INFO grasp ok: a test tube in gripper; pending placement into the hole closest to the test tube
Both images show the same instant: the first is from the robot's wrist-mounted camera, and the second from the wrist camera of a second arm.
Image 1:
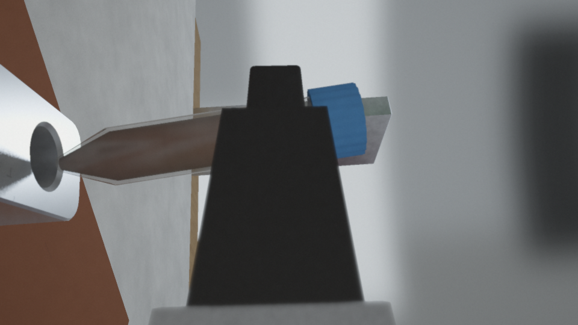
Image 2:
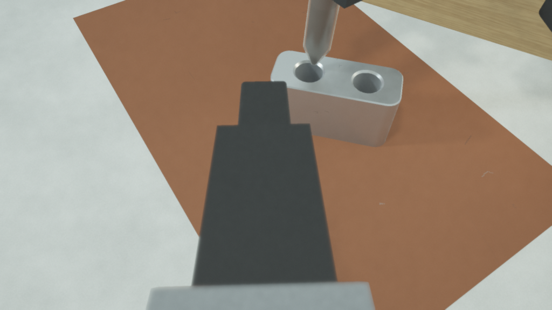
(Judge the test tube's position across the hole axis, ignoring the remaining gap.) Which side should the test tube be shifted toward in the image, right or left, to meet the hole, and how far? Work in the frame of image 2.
Left, 3 mm
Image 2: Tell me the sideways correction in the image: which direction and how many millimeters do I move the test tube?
Left, 3 mm
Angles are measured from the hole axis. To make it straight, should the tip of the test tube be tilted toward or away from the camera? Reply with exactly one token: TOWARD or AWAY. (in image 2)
TOWARD
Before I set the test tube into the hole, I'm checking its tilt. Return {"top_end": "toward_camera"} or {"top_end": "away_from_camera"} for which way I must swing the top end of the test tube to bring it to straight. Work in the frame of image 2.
{"top_end": "away_from_camera"}
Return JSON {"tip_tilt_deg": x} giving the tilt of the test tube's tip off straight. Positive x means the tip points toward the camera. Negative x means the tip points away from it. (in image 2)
{"tip_tilt_deg": -5}
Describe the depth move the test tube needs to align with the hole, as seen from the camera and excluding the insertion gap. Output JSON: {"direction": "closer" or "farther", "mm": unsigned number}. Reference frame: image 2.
{"direction": "closer", "mm": 3}
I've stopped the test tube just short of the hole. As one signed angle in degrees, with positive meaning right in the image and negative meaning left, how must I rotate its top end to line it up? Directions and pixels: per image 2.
-2°
